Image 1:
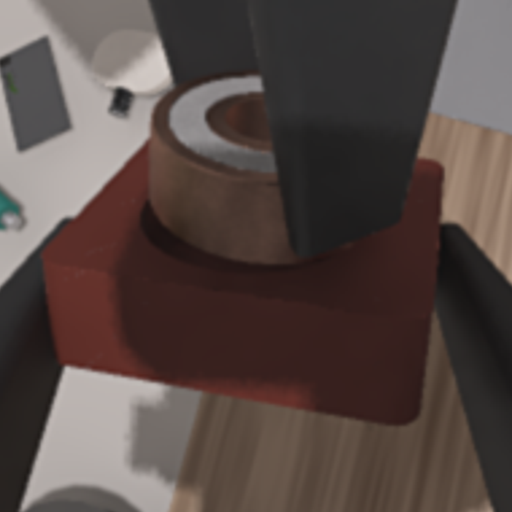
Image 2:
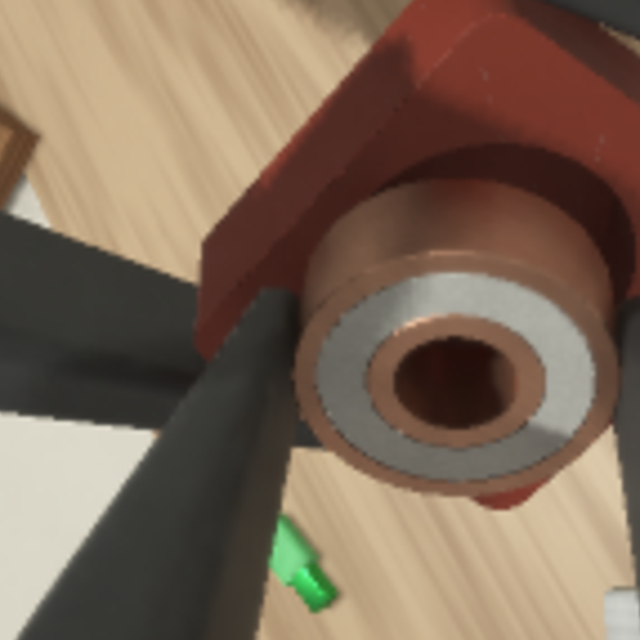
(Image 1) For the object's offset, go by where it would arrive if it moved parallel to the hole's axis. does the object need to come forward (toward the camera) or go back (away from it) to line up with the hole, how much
back, 3.2 mm

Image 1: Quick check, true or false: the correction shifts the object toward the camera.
False

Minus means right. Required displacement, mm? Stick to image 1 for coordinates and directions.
1.8 mm

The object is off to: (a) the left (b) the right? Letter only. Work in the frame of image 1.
b

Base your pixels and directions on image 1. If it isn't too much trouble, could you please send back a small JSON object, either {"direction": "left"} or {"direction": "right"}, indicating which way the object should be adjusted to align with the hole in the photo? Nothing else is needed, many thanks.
{"direction": "left"}

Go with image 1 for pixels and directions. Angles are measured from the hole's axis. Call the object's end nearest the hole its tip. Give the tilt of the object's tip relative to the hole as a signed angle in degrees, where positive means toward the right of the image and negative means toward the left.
-4°

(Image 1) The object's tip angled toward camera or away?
away

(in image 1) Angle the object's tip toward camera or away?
toward

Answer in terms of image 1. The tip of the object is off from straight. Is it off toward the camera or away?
away
